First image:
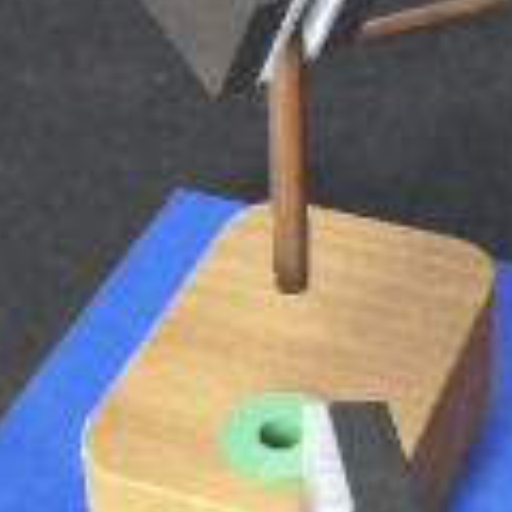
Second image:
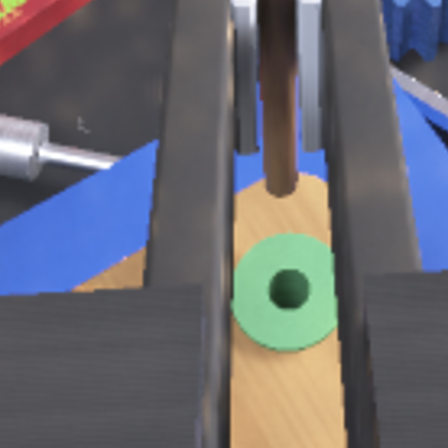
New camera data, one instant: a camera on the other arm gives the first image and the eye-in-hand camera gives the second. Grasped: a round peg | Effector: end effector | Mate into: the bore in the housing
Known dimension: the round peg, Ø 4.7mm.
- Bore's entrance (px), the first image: (279, 434)
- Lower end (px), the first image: (292, 283)
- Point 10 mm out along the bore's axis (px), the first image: (277, 382)
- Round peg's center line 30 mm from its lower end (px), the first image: (286, 95)
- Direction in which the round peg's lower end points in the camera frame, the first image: [0.03, 0.82, 0.58]
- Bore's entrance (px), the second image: (289, 289)
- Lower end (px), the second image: (281, 181)
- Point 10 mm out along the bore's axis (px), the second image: (288, 261)
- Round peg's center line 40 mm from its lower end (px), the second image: (276, 26)
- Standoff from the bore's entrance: 29.3 mm
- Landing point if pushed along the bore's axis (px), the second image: (283, 270)
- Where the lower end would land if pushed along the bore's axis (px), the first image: (297, 442)

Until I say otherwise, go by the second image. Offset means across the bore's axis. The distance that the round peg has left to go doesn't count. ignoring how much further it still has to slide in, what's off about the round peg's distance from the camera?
it's too far

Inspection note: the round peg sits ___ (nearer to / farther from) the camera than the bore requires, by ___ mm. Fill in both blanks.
Farther from, 3.0 mm

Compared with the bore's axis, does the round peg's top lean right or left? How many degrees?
0°

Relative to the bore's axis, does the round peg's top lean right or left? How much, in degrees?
0°
